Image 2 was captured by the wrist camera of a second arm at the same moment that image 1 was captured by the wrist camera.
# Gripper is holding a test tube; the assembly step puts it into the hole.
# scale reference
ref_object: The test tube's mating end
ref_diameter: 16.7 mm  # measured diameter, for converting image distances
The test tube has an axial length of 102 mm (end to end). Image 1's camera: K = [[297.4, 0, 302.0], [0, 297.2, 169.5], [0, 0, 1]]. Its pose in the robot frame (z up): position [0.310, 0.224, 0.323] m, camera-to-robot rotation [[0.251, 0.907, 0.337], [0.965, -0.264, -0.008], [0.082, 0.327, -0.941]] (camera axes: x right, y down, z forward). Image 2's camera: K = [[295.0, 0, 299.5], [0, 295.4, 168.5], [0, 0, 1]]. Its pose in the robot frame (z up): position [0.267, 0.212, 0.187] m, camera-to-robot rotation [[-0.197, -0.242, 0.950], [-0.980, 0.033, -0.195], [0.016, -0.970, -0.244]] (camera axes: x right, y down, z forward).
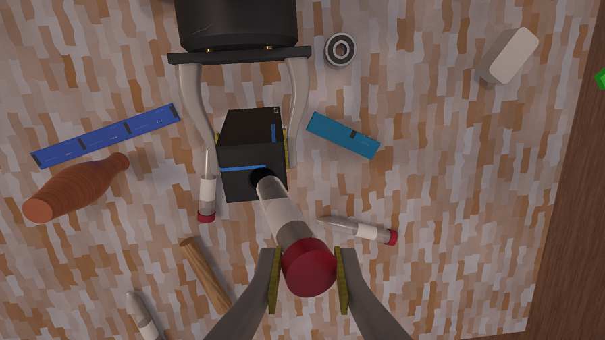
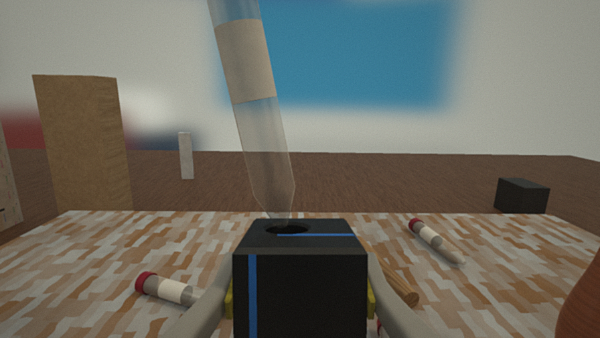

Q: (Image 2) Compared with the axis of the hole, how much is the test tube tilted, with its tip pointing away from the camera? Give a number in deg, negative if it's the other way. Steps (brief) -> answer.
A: If it were straight, the test tube would be seen about 75° from end-on
It's seen about 66° from end-on
Its back end leans 75 - 66 = 9° toward the camera, so its tip points away from the camera
Answer: 9

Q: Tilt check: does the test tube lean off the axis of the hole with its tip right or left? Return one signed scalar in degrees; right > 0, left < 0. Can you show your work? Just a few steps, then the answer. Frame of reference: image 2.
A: Tip at [282, 225]
50 mm back along its center line: [254, 101]
If it were straight, that would be at [281, 100]
The difference has a component of 25.8 px left
At about 2.64 px/mm, that's 25.8 / 2.64 = 9.8 mm
Its back end leans asin(9.8 / 50) = 11° that way, so its tip points right
Answer: 11

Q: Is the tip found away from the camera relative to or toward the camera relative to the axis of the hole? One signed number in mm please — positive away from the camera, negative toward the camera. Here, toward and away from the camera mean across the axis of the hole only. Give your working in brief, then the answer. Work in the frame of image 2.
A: Image 2: tip at [282, 225], hole at [286, 227]
Image 1: tip at [265, 180], hole at [262, 179]
Let g be the gap along the axis, d the offset away from image 2's camera, and s the offset to the right in image 2
s ≈ -1.9 mm
In image 2 it looks 0.8 mm out along the axis: 0.97 g + 0.26 d = 0.8
In image 1 it looks 0.5 mm out along the axis: 0.51 g + 0.85 d + 0.15 s = 0.5
Solving: g = 0.7 mm, d = 0.5 mm
Answer: 0.5
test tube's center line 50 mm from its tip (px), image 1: [281, 212]
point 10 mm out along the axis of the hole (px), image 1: [262, 187]
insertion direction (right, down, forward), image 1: [-0.11, -0.49, 0.87]
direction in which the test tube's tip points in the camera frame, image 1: [-0.28, -0.30, 0.91]
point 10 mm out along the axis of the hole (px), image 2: [286, 203]
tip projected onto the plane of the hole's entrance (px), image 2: [282, 227]
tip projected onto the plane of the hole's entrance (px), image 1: [265, 179]

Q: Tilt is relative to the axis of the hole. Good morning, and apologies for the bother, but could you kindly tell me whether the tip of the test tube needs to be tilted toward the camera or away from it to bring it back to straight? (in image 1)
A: Toward

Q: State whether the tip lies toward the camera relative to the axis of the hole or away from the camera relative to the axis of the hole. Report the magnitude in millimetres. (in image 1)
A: away, 0.2 mm
